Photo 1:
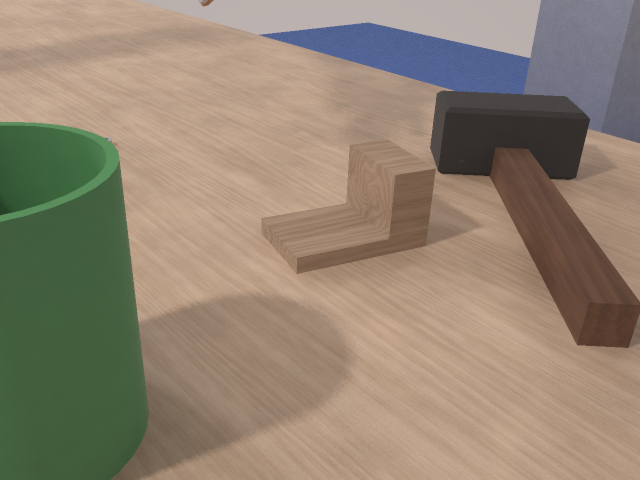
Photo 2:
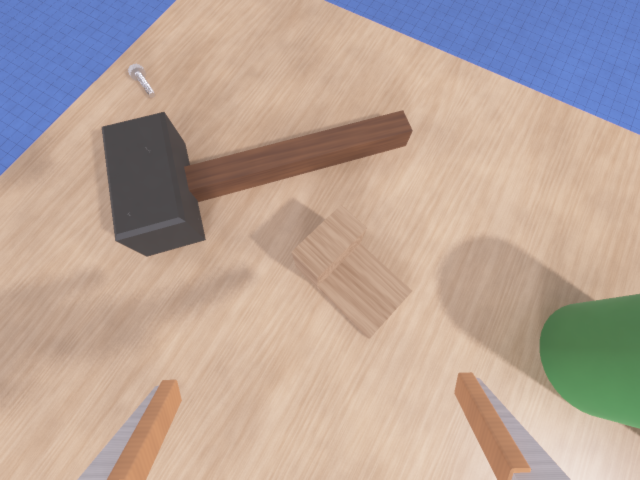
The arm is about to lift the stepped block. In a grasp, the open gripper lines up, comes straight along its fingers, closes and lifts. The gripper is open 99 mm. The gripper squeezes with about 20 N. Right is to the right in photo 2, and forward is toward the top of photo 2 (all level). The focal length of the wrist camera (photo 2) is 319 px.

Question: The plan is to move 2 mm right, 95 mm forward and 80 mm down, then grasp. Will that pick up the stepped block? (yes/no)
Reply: no

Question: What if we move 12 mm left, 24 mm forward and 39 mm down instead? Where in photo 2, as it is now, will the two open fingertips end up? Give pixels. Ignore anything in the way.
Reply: (194, 325) and (393, 321)

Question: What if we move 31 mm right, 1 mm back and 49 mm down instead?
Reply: (281, 378) and (477, 373)

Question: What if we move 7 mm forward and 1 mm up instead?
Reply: (181, 368) and (454, 361)

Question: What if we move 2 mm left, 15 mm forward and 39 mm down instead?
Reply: (211, 344) and (414, 340)
